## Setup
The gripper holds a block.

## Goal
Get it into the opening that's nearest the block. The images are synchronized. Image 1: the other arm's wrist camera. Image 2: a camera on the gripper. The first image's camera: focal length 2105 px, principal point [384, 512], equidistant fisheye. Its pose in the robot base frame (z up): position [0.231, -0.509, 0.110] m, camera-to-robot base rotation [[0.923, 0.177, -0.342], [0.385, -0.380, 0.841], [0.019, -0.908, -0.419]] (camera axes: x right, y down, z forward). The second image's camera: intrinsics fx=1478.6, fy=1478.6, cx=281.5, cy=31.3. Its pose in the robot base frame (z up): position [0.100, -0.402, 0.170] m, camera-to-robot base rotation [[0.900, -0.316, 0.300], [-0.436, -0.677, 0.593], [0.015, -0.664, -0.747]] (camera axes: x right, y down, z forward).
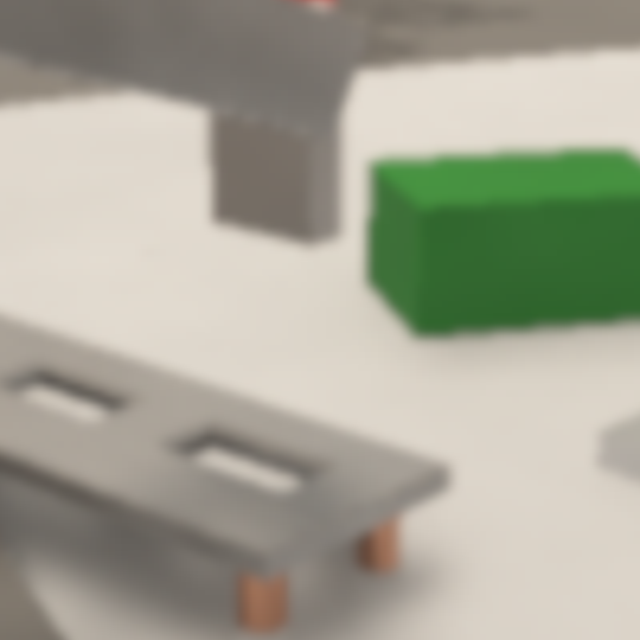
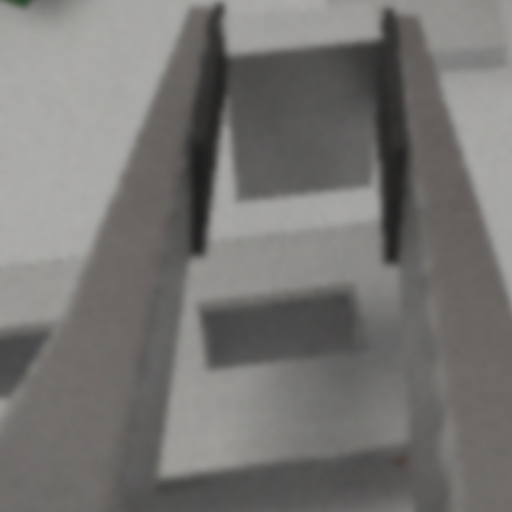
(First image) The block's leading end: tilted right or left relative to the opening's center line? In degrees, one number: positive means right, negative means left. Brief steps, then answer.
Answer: Leading end at [277, 230]
10 mm back along its center line: [273, 135]
If it were straight, that would be at [277, 135]
The difference has a component of 3.7 px left
At about 9.96 px/mm, that's 3.7 / 9.96 = 0.4 mm
Its rear end leans asin(0.4 / 10) = 2° that way, so its leading end points right
Answer: 2

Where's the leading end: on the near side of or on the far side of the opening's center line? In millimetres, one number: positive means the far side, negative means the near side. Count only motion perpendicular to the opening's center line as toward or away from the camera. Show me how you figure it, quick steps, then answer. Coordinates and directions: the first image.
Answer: The first image: leading end at [277, 230], opening at [245, 454]
The second image: leading end at [301, 176], opening at [282, 325]
Let g be the gap along the axis, d the offset away from the first image's camera, and s the offset to the right in the first image
s ≈ 3.4 mm
In the first image it looks 22.9 mm out along the axis: 0.92 g + 0.39 d = 22.9
In the second image it looks 1.5 mm across the axis (right is positive): -0.8 d + 0.6 s = 1.5
Solving: g = 24.6 mm, d = 0.7 mm
Answer: 0.7

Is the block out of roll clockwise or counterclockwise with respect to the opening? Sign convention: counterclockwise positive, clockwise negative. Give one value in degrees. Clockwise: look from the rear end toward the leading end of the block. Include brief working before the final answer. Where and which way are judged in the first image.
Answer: Across its leading end, its midline runs from [227, 218] to [328, 242]
Matched to the opening, that would run from [226, 218] to [329, 242]
So it's rolled about 1° clockwise
Answer: -1

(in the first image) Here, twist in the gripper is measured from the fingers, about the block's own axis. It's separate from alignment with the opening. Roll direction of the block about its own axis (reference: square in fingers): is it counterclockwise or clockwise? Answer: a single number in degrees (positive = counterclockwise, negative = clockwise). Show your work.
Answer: Across its leading end, its midline runs from [227, 218] to [328, 242]
Square in the fingers, that would run from [236, 215] to [319, 245]
So it's rolled about 10° counterclockwise
Answer: 10

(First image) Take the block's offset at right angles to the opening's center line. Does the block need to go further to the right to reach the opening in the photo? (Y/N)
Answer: N

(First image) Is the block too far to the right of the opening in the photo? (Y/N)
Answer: Y
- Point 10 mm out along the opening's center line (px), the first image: [244, 366]
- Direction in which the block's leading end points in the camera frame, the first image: [0.02, 0.91, 0.42]
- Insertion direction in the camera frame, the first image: [-0.02, 0.91, 0.42]
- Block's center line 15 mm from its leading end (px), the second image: [301, 87]
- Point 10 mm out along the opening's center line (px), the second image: [283, 278]
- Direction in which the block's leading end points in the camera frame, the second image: [0.01, 0.64, 0.77]
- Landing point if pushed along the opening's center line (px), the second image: [296, 302]
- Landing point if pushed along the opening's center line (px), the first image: [277, 451]
